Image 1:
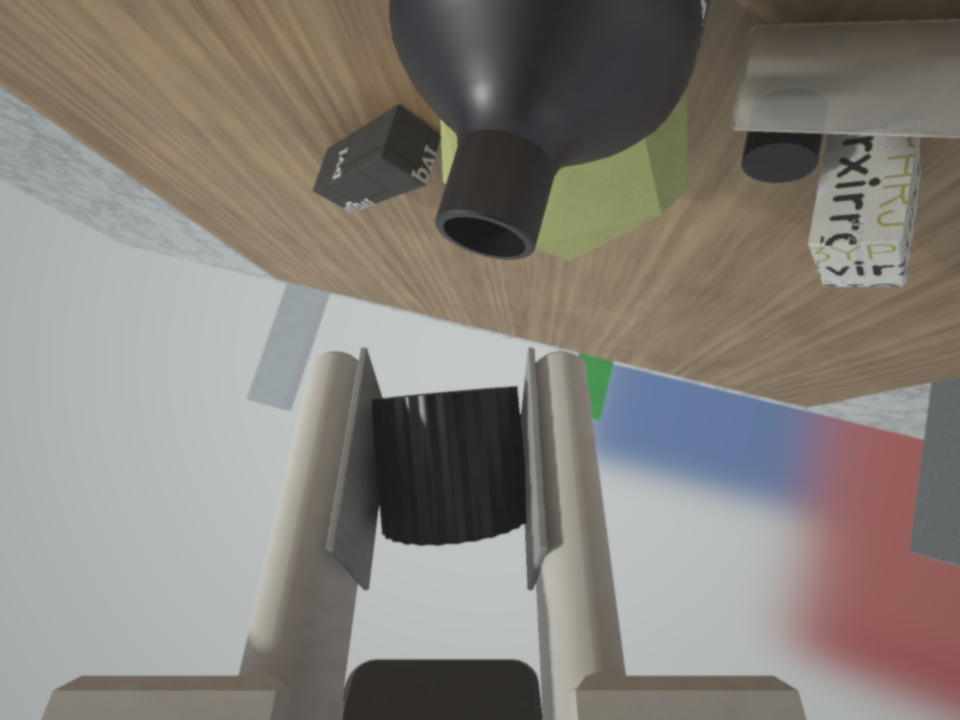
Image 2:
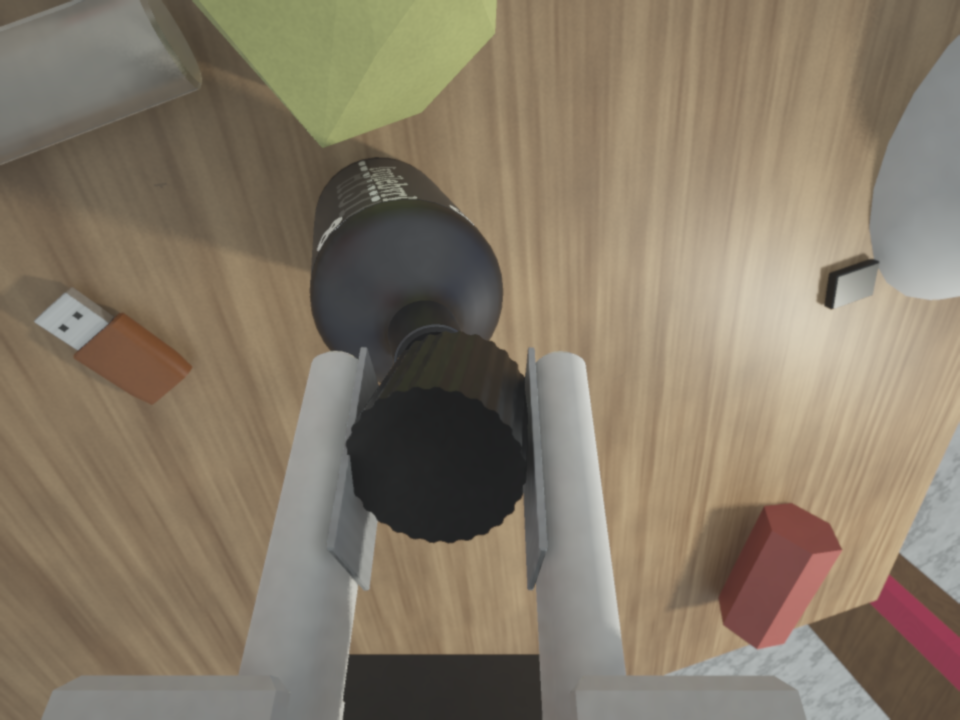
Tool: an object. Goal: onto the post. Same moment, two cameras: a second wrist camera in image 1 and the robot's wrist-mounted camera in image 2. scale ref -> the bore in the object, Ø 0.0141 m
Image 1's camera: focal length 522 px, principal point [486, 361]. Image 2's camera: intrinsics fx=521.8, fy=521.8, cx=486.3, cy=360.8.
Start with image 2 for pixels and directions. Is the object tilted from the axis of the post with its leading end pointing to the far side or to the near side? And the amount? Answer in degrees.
Far side, 13°
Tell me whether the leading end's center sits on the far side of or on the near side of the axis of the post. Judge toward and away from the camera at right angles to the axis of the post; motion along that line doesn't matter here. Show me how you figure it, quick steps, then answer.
Image 2: leading end at [457, 398], post at [433, 360]
Image 1: leading end at [445, 392], post at [484, 238]
Let g be the gap along the axis, d the offset away from image 2's camera, and s the offset to the right in image 2
s ≈ 1.2 mm
In image 2 it looks 5.5 mm out along the axis: 0.5 g + 0.86 d - 0.01 s = 5.5
In image 1 it looks 19.0 mm out along the axis: 0.93 g - 0.35 d + 0.14 s = 19.0
Solving: g = 18.6 mm, d = -4.4 mm
So: Near side
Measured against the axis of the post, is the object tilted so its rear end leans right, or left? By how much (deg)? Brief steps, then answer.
Leading end at [457, 398]
10 mm back along its center line: [444, 439]
If it were straight, that would be at [477, 447]
The difference has a component of 27.7 px left
At about 9.29 px/mm, that's 27.7 / 9.29 = 3.0 mm
Its rear end leans asin(3.0 / 10) = 17° that way, so its leading end points right
So: Left, 17°
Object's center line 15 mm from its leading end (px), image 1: [455, 515]
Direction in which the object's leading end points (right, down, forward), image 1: [-0.09, -1.00, 0.04]
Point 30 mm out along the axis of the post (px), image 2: [481, 488]
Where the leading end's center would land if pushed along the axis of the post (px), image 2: [431, 334]
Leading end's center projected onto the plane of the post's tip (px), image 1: [484, 252]
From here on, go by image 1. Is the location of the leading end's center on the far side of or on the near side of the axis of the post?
Far side
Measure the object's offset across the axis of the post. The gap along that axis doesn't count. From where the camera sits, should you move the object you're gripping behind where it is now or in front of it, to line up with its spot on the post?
In front
